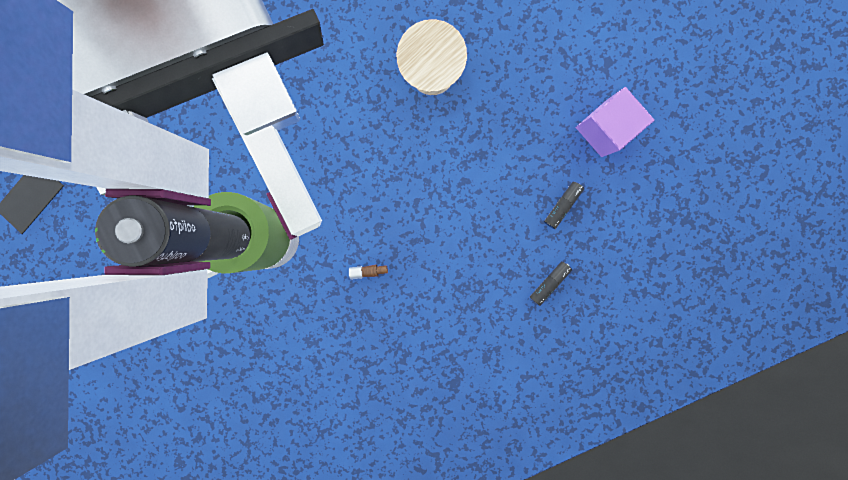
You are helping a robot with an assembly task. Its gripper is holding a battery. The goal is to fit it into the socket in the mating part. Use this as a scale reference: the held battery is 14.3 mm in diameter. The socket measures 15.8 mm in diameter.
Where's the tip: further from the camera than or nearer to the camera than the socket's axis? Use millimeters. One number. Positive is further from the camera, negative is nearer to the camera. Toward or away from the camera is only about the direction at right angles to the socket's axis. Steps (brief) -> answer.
Tip at (227, 236), socket at (226, 232)
Gap along the axis ≈ 10.8 mm
Pushed straight in, it lands at (238, 238)
Its miss has a component of 13.1 px nearer to the camera
Scale that way ≈ 3.01 px/mm
Offset = 13.1 / 3.01 = 4.4 mm
Final answer: -4.4
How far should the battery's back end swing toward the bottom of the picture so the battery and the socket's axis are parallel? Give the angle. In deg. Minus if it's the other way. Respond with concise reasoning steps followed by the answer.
Tip at (227, 236)
50 mm back along its center line: (131, 230)
If it were straight, that would be at (138, 225)
The difference has a component of 6.6 px toward the bottom of the picture
At about 4.99 px/mm, that's 6.6 / 4.99 = 1.3 mm
Its back end leans asin(1.3 / 50) = 1° that way, so its tip points toward the top of the picture
Final answer: -1
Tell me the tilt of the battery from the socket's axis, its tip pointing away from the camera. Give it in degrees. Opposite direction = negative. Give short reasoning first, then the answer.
If it were straight, the battery would be seen about 19° from end-on
It's seen about 20° from end-on
Its back end leans 20 - 19 = 1° further from the camera, so its tip points nearer to the camera
Final answer: -1
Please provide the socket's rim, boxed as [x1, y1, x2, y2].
[202, 209, 250, 255]
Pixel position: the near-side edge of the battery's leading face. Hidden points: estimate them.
(250, 239)
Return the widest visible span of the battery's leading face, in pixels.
46 px
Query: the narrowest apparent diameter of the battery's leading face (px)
44 px
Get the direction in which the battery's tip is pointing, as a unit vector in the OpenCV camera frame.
[-0.09, 0.01, 1.00]
